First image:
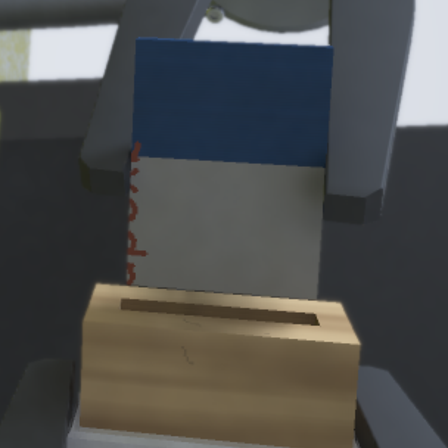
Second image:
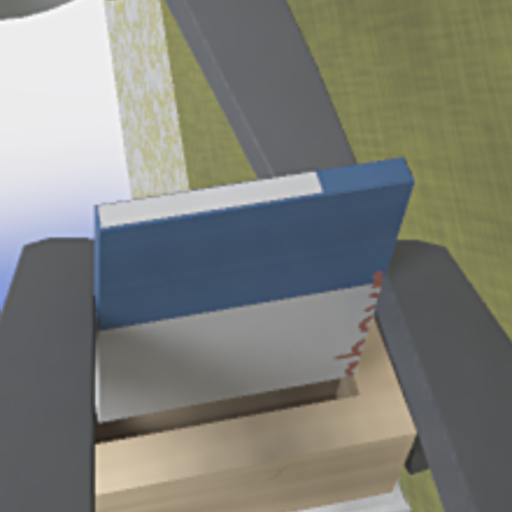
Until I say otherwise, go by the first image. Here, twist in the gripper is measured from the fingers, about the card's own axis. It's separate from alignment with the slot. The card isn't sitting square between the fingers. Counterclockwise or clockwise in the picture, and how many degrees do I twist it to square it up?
Clockwise, 10°
